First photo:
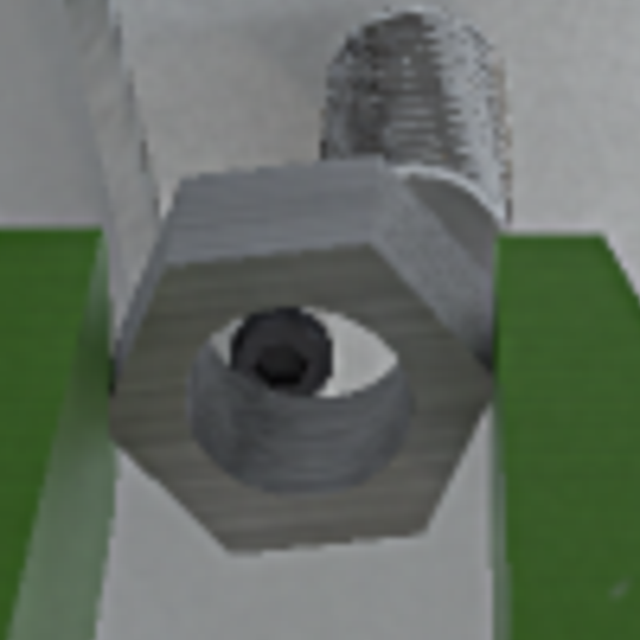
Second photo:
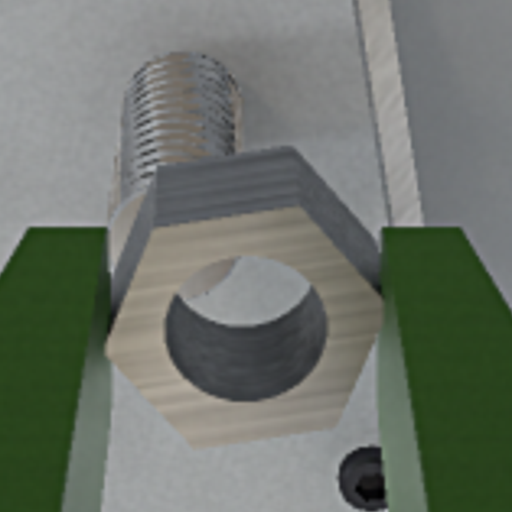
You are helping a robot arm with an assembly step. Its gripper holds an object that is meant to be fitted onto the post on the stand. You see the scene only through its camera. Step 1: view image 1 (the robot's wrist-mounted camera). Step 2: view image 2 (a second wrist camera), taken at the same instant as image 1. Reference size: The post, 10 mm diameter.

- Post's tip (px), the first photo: (414, 257)
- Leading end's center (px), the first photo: (309, 307)
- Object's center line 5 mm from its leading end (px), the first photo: (303, 363)
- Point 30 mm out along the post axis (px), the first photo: (408, 594)
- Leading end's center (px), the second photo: (242, 258)
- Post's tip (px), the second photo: (172, 244)
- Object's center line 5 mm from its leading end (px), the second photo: (244, 299)
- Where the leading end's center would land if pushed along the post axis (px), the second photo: (242, 231)
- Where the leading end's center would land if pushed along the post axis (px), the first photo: (312, 275)

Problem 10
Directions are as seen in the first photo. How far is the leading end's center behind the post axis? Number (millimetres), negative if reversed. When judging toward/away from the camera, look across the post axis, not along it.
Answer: +1.3

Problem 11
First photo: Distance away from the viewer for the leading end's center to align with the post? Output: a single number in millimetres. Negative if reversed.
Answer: -1.3

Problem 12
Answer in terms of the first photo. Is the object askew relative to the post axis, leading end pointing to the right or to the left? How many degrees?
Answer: 1.3° right

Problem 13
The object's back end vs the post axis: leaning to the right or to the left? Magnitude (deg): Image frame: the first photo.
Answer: 1.3° left

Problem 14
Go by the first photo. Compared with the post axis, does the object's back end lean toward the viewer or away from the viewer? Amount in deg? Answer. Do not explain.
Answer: 3.5° away

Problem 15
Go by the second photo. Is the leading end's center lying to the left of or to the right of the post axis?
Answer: Right

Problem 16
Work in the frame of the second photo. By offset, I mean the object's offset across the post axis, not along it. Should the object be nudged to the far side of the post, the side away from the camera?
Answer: Yes
